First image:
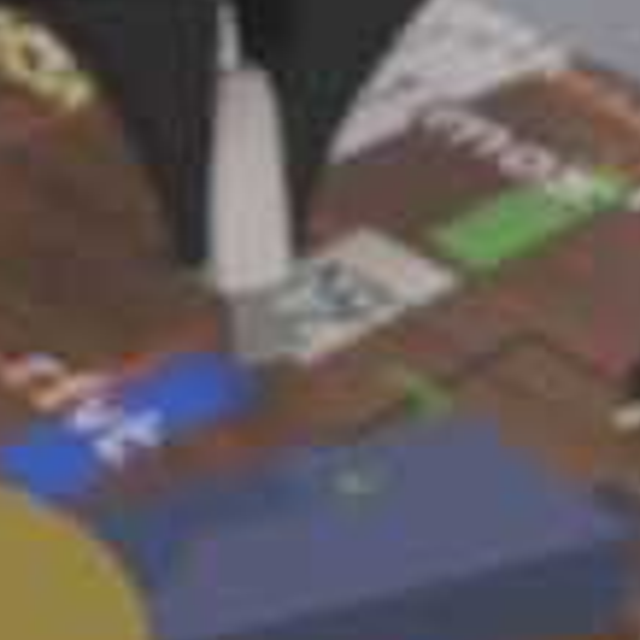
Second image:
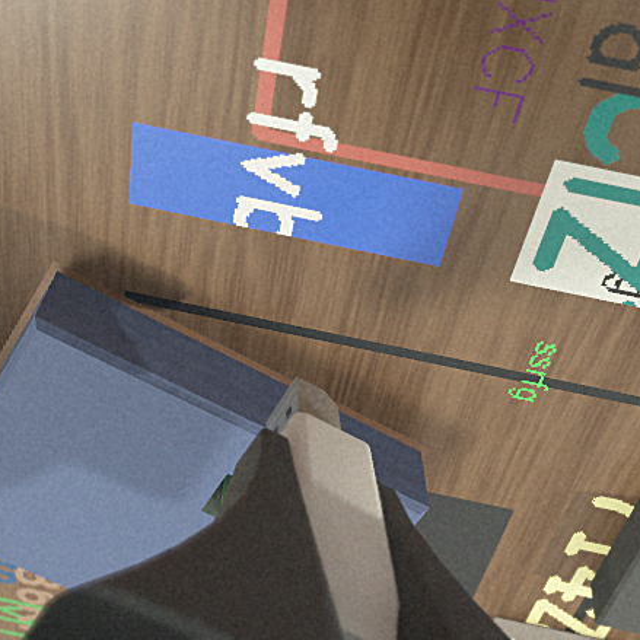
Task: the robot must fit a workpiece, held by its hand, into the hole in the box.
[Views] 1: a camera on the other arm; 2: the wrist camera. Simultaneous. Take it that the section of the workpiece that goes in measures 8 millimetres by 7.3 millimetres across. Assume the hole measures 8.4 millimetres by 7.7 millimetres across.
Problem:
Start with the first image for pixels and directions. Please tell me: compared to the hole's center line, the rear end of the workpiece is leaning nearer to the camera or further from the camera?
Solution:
Further
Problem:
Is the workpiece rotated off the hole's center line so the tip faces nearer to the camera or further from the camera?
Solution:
Nearer
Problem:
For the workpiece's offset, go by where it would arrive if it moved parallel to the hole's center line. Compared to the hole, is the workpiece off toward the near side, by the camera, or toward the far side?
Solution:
Toward the far side, 23.5 mm.
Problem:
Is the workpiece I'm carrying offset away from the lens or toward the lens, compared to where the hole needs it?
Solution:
It's offset away from the lens.
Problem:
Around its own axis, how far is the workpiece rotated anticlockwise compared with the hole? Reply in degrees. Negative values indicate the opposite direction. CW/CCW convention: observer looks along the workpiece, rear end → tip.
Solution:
0
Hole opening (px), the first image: (351, 480)
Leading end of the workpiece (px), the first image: (251, 360)
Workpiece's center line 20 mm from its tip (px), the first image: (238, 228)
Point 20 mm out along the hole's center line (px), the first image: (347, 346)
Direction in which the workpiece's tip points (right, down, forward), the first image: [0.11, 0.97, 0.21]
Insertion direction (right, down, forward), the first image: [0.07, 0.95, 0.31]
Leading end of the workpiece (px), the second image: (304, 409)
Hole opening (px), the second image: (235, 502)
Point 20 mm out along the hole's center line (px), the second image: (224, 612)
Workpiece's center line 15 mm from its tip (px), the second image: (309, 480)
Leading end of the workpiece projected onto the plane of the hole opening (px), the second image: (304, 367)
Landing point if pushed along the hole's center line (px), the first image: (254, 417)
